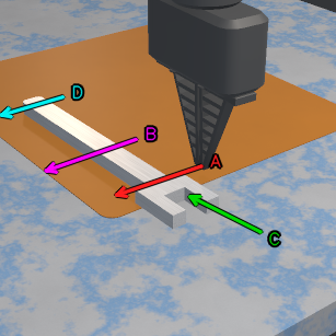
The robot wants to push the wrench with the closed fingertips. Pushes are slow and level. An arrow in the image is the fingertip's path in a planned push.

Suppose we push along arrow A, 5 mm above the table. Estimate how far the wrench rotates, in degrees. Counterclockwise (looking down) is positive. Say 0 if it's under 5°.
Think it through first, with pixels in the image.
The push goes from (201, 166) to (116, 194).
In the image, it goes mostly left.
The center of mass is at (111, 156).
The push's line passes below the center of mass.
Pushing left, below the center of mass, turns it clockwise.
Answer: -23
